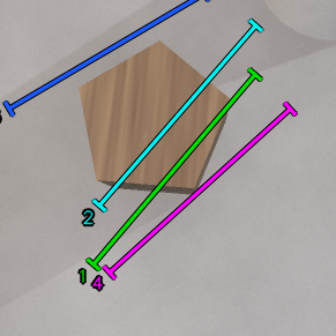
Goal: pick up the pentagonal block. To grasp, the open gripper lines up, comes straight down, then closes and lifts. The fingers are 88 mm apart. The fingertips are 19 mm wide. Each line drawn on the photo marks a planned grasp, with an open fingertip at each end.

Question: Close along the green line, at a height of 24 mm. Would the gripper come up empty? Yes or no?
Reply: No
